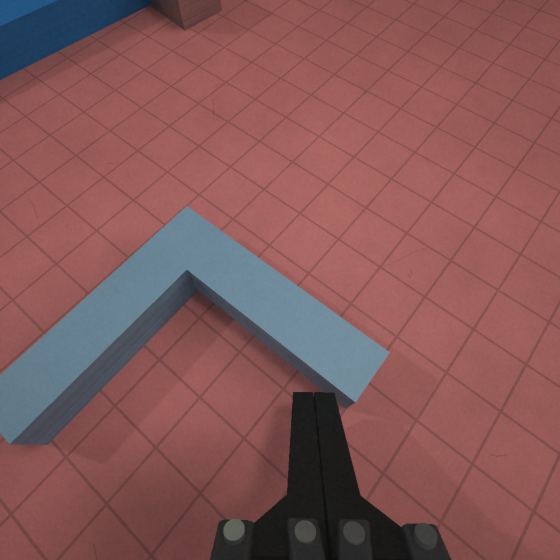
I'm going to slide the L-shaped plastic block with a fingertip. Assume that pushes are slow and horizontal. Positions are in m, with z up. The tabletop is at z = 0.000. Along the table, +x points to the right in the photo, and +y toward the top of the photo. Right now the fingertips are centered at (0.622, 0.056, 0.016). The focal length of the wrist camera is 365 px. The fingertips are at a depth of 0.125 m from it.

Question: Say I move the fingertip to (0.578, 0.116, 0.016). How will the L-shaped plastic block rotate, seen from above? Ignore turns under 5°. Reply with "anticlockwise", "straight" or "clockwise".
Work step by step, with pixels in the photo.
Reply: The push goes from (312, 414) to (199, 262).
In the photo, it goes mostly up.
The center of mass is at (192, 317). Projected to the push's height, it's at (189, 312).
The push's line passes right of the center of mass.
Pushing up, right of the center of mass, turns it counterclockwise.
Answer: anticlockwise

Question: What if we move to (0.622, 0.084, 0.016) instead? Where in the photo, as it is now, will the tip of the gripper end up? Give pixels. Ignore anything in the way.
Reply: (309, 335)
